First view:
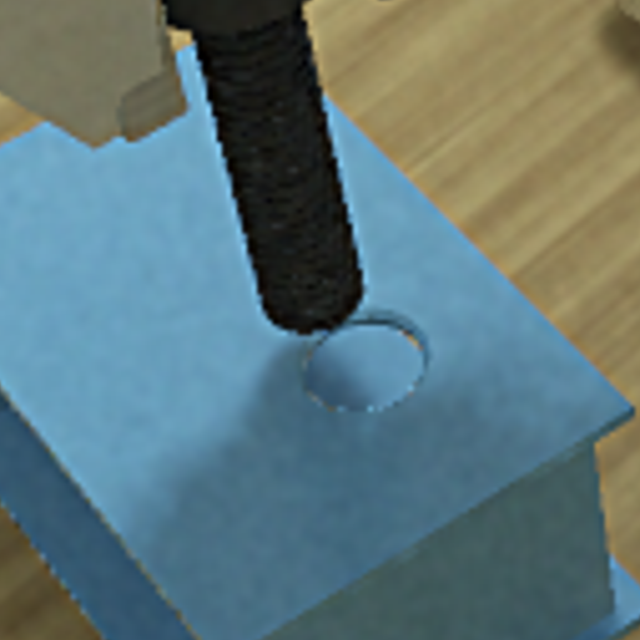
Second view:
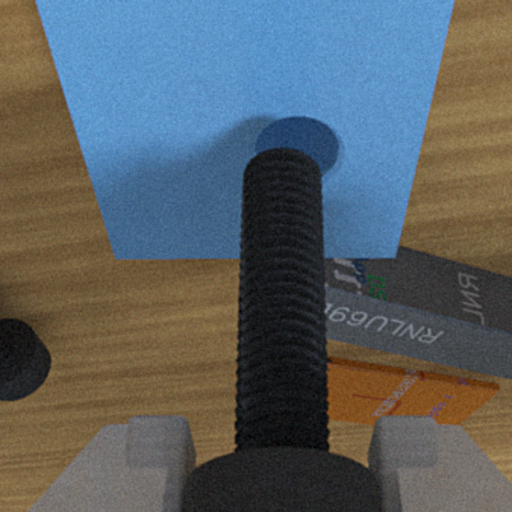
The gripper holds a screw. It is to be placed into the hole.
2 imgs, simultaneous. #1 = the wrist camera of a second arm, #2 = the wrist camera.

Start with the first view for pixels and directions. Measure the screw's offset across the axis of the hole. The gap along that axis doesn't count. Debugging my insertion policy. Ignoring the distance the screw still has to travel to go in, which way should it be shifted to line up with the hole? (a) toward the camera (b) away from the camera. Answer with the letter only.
a
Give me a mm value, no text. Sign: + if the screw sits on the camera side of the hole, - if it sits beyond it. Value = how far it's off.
-2
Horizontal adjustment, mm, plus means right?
3 mm
